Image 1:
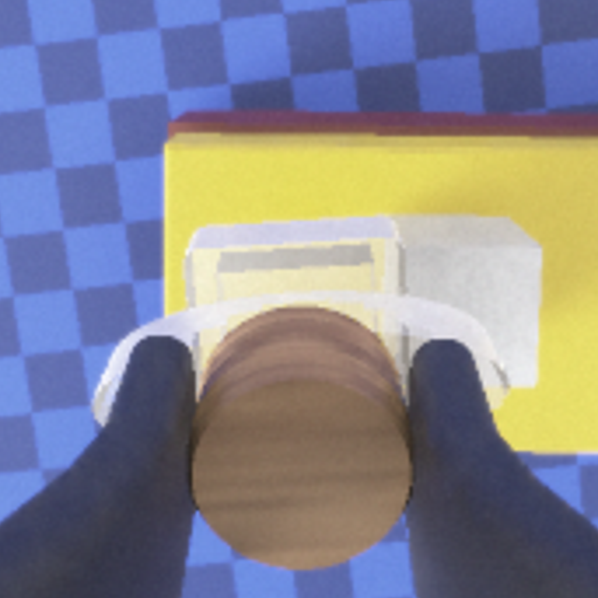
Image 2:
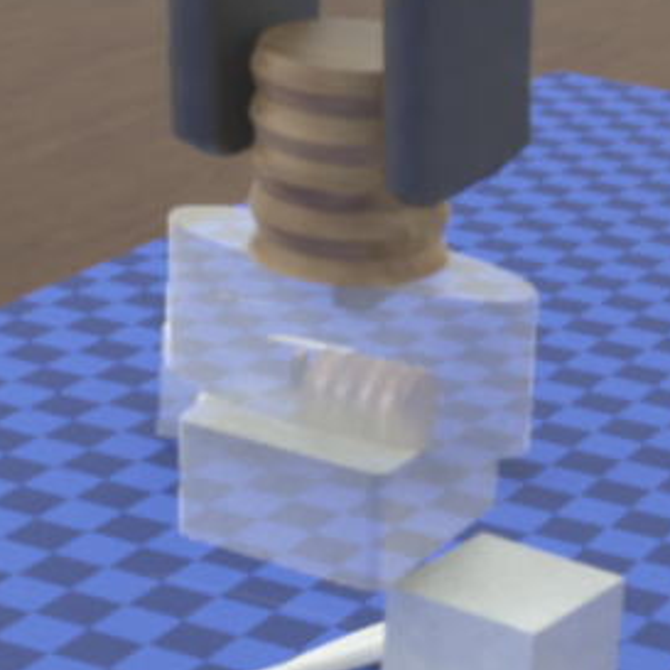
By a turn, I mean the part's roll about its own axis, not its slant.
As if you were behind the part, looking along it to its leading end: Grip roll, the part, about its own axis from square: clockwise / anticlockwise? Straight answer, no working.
anticlockwise
